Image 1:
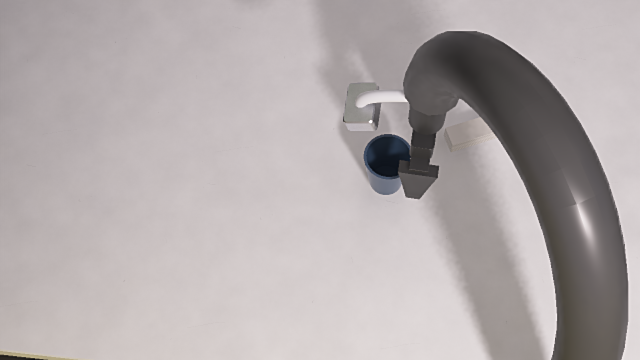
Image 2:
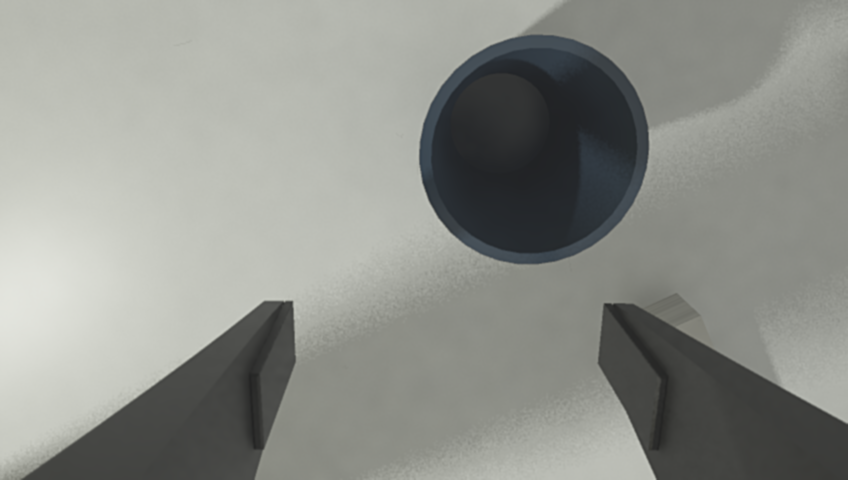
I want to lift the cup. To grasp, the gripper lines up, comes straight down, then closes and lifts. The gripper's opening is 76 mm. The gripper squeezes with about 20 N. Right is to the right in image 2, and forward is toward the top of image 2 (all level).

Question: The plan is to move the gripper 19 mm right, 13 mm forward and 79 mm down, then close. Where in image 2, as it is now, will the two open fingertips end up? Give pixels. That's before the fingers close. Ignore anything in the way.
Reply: [382, 206] and [594, 208]

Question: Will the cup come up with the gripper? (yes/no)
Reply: yes
